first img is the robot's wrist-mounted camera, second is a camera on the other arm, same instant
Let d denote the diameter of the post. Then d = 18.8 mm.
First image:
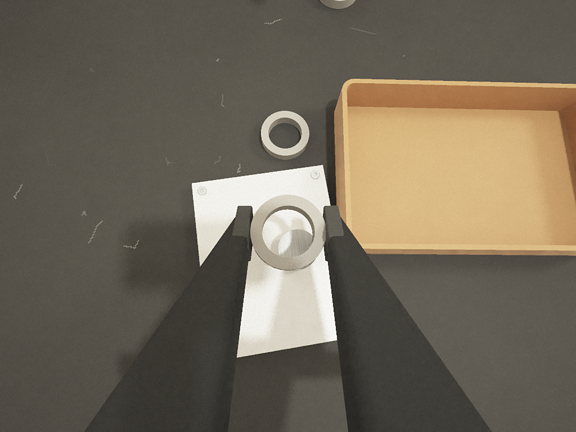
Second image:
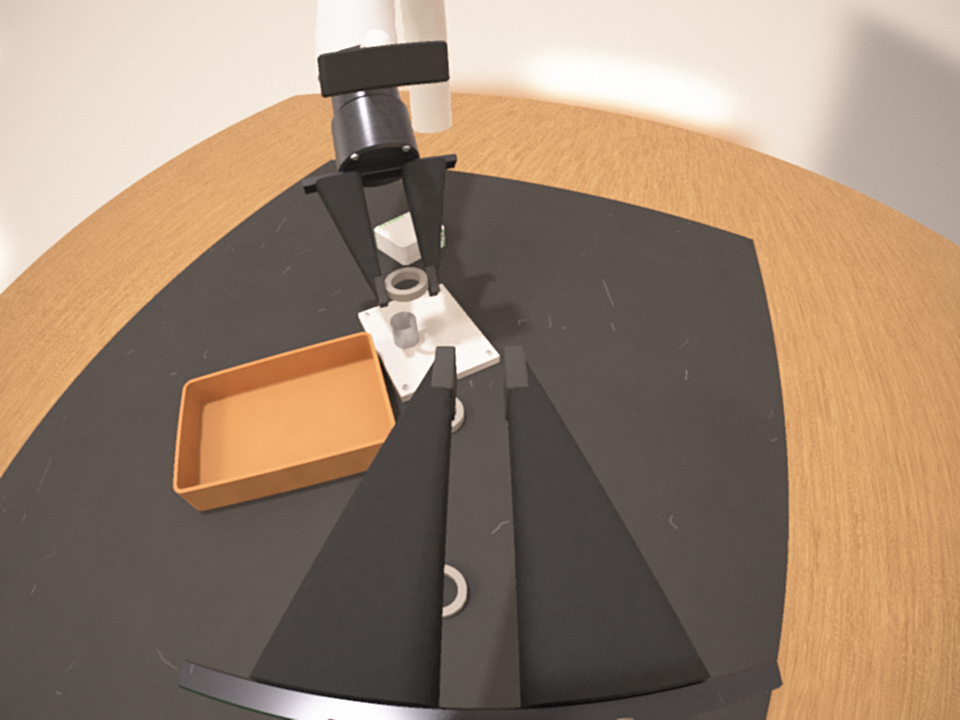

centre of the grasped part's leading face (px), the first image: (287, 234)
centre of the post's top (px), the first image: (298, 248)
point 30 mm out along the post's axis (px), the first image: (302, 240)
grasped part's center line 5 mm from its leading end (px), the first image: (288, 231)
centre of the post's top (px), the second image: (403, 320)
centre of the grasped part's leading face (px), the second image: (407, 288)
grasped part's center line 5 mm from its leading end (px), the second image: (406, 282)
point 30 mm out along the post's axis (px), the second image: (397, 286)
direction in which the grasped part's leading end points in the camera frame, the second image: [0.04, 0.66, 0.75]
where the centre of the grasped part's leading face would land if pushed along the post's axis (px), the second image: (412, 320)
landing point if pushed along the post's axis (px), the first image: (285, 243)

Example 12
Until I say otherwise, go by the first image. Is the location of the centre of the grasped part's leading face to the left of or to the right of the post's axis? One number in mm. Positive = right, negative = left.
-6

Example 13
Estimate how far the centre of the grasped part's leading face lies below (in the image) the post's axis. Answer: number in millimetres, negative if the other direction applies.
-3

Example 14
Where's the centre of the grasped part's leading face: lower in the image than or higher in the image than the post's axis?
higher
